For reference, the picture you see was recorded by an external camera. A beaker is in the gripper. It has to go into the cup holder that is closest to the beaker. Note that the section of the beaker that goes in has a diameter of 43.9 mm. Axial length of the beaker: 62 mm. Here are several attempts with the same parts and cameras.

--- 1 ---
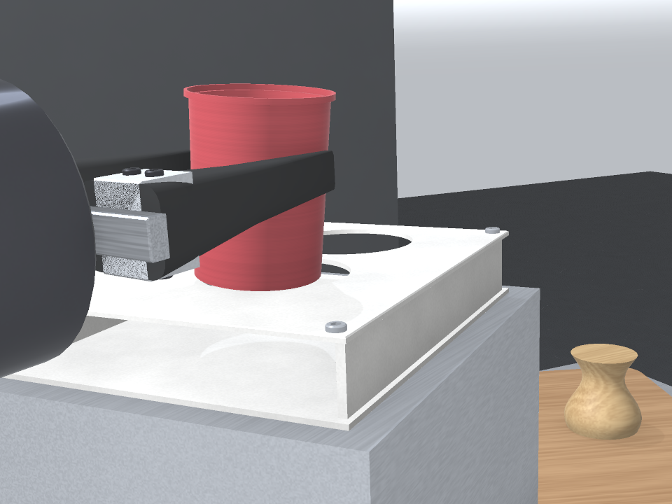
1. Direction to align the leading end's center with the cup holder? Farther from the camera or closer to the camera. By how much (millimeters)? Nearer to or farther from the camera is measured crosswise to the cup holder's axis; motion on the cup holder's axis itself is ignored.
farther, 6.9 mm

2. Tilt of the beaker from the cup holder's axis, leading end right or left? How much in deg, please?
left, 4°

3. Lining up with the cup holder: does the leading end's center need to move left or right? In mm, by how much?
right, 6.2 mm
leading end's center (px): (258, 272)
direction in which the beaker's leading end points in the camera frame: [-0.03, 0.97, 0.26]

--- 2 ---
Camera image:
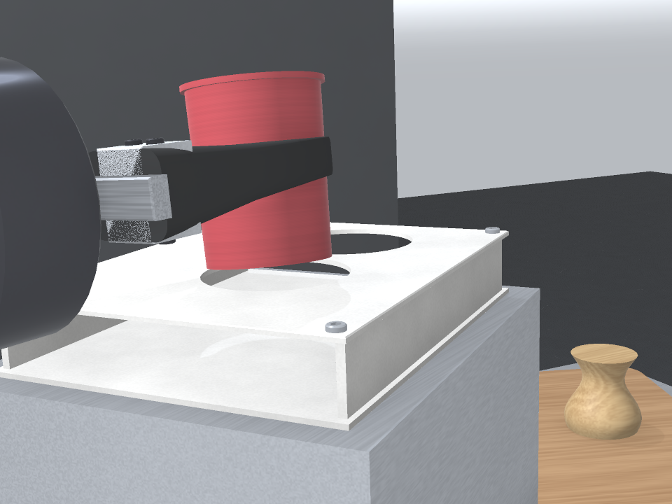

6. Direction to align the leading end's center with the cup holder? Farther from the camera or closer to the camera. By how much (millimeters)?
farther, 4.5 mm

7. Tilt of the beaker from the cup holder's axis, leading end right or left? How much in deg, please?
right, 3°

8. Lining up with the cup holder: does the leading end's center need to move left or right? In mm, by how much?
right, 2.0 mm
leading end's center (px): (269, 261)
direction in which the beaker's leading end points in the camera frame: [0.09, 0.99, 0.07]
